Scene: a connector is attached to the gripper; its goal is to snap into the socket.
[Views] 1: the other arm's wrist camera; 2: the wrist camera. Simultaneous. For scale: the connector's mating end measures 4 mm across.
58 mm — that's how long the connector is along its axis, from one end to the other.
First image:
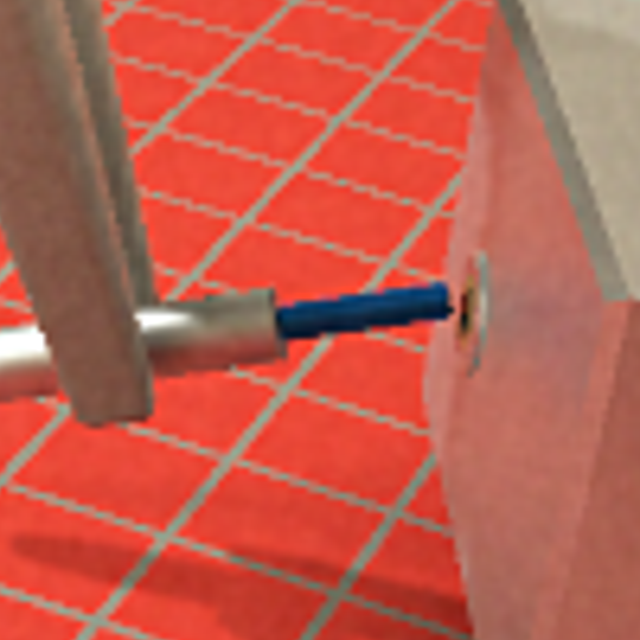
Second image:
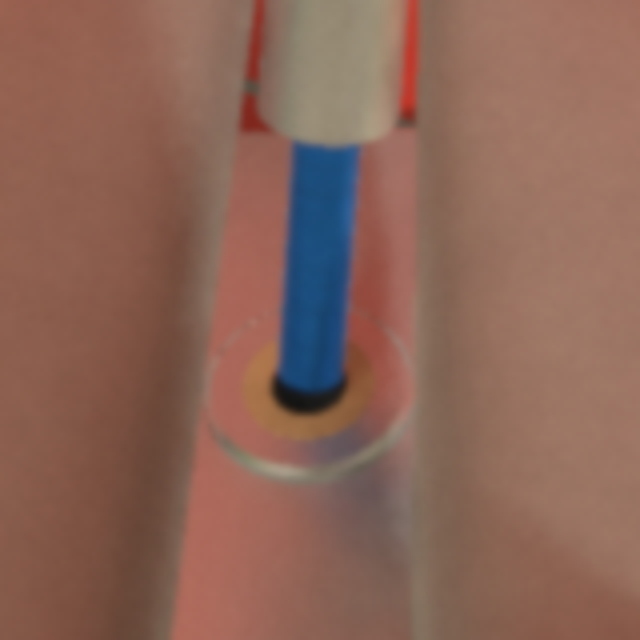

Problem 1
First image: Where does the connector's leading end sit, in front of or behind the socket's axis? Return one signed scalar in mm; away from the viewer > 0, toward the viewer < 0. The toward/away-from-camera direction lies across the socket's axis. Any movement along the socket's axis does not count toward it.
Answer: -0.2
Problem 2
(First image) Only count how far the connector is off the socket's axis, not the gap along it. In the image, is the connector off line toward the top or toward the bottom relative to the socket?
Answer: Toward the top
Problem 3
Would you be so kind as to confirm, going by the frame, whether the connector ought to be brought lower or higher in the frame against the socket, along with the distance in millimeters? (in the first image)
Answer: Lower, 1.0 mm
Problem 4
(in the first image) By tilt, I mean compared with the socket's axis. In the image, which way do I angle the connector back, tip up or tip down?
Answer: Tip down
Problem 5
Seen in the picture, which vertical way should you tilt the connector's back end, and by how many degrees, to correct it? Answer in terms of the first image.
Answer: Up, 15°
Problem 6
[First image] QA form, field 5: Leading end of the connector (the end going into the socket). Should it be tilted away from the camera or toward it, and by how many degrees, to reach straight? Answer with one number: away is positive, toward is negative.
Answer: 16°
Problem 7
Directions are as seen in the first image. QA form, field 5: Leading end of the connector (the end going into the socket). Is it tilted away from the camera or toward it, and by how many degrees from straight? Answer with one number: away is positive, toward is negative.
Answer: -16°
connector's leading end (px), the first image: (450,300)
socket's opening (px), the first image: (467,312)
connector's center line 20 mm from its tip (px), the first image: (259,326)
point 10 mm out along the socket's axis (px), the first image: (371,300)
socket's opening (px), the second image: (308,384)
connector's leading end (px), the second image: (309,379)
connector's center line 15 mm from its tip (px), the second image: (325,157)
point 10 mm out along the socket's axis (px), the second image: (292,280)
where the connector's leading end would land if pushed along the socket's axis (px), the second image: (312,398)
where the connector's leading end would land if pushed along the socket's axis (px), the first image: (468,302)
